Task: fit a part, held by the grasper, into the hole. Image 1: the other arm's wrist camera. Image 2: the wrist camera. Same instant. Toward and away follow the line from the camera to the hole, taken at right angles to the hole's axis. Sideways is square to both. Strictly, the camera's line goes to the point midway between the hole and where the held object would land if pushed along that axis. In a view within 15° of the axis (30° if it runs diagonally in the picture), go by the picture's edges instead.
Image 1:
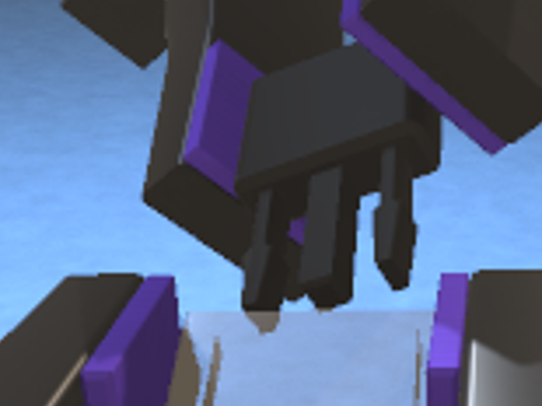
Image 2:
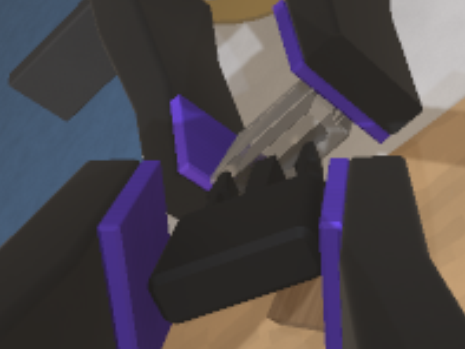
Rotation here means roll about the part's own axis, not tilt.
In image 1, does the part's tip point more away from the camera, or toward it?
Toward
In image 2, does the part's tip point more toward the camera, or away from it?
Away
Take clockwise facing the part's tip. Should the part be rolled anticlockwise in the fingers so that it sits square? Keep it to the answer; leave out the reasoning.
Yes
